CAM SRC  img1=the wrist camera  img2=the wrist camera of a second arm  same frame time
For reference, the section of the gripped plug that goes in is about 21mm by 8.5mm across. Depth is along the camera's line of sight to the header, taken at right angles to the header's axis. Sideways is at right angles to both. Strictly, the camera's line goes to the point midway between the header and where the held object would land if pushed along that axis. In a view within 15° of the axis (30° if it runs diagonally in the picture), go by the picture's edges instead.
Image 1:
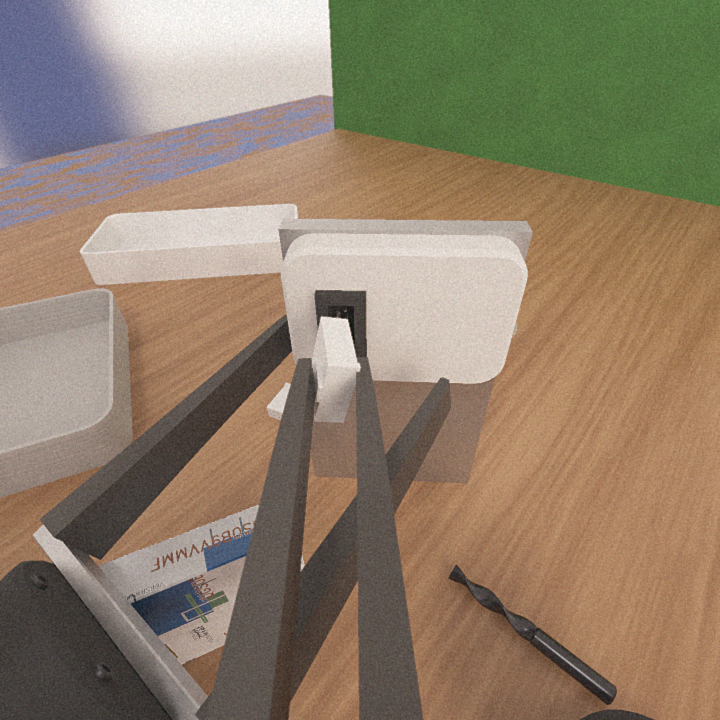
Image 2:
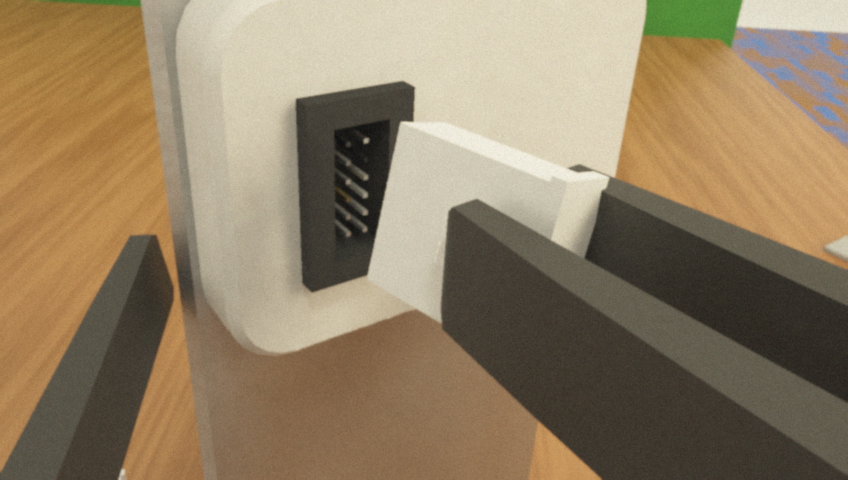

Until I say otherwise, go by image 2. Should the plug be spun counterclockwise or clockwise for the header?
Counterclockwise
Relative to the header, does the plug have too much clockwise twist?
Yes.
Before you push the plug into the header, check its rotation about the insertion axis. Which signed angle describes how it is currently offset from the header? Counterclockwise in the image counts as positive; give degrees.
-14°
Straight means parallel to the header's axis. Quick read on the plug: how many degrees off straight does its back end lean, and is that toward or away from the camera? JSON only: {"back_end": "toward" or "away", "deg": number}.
{"back_end": "away", "deg": 9}
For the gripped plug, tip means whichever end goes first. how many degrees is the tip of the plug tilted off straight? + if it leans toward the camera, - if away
+9°
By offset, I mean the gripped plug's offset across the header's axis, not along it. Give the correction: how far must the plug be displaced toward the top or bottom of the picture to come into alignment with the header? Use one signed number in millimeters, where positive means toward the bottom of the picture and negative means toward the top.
+2.6 mm
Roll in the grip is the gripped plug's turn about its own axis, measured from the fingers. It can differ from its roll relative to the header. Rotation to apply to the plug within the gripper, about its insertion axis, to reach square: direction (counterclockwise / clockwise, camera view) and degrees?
counterclockwise, 14°
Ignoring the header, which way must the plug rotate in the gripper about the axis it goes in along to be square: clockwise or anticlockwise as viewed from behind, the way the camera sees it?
anticlockwise
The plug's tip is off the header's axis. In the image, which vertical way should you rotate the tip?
Up
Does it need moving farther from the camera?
Yes.
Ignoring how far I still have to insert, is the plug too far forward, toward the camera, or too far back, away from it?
It's too far forward.
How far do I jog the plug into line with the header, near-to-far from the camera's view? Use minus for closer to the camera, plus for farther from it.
+6.3 mm
